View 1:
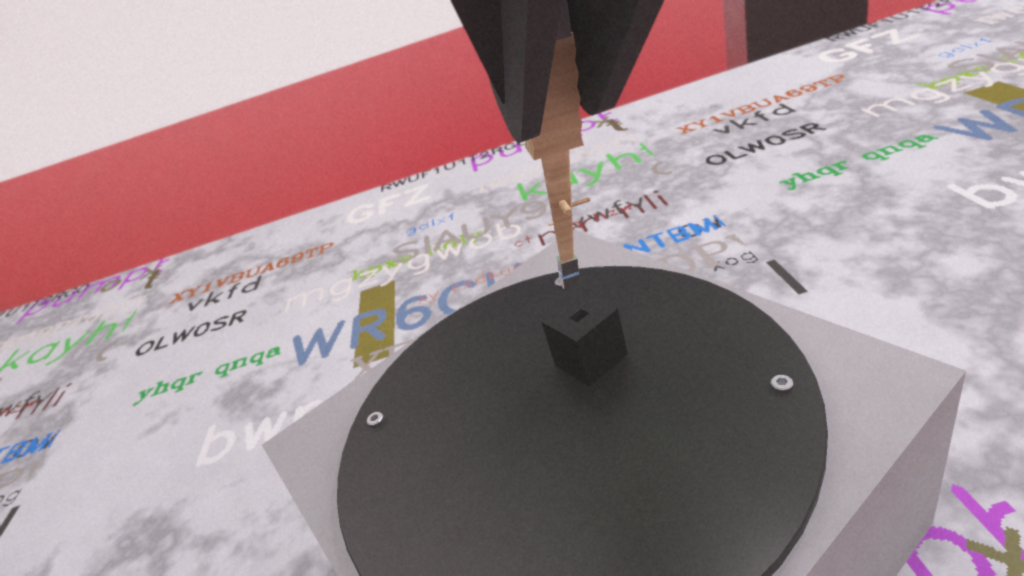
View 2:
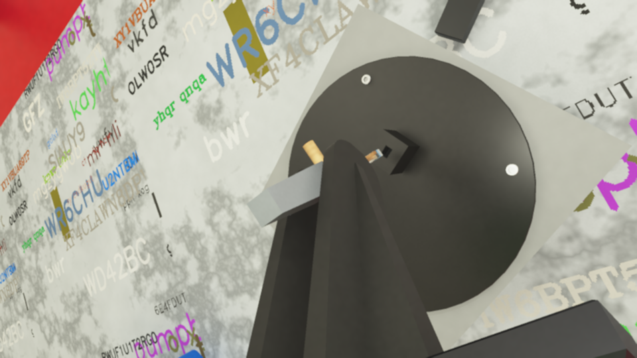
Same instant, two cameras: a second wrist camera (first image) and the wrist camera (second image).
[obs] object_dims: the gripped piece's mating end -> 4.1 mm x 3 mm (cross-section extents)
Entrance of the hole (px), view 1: x=578, y=315
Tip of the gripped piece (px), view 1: x=570, y=283
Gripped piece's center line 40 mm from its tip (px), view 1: x=553, y=139
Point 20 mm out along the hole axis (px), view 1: x=561, y=251
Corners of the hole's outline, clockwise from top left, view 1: x=568, y=317, x=580, y=308, x=589, y=312, x=577, y=322
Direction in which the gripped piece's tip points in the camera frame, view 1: [0.15, 0.71, 0.69]
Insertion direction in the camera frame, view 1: [0.27, 0.79, 0.56]
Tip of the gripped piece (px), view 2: x=376, y=154
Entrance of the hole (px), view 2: x=386, y=151
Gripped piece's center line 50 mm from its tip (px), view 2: x=333, y=175
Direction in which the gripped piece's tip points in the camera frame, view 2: [0.39, -0.18, 0.91]
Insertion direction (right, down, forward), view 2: [0.53, -0.06, 0.84]
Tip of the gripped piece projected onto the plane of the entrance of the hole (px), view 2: x=387, y=154
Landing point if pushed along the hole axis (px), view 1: x=579, y=318

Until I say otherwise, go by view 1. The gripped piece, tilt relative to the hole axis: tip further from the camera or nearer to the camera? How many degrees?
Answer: Further, 9.2 degrees

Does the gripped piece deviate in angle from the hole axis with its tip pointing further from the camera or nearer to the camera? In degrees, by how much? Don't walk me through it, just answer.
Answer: Further, 9.2 degrees

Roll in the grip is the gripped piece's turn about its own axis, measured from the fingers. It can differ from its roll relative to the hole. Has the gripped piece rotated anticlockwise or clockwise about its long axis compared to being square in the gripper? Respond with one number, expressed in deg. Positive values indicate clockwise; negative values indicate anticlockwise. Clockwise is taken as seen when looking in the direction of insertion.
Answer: 0.4

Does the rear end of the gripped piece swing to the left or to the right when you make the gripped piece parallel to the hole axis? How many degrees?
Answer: Left, 6.2 degrees

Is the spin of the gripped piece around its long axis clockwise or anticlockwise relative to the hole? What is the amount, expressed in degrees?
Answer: Clockwise, 23.0 degrees

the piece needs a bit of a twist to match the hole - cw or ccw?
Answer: ccw

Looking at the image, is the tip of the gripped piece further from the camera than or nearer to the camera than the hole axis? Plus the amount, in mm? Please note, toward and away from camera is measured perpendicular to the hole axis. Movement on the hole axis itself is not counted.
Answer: Nearer, 1 mm

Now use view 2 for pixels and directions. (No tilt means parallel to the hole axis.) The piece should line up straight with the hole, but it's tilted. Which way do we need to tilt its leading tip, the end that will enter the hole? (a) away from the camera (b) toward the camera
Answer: b

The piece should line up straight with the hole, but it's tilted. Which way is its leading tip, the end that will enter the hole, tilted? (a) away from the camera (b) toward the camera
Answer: a

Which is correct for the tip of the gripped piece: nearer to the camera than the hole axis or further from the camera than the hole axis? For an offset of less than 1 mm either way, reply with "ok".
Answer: ok
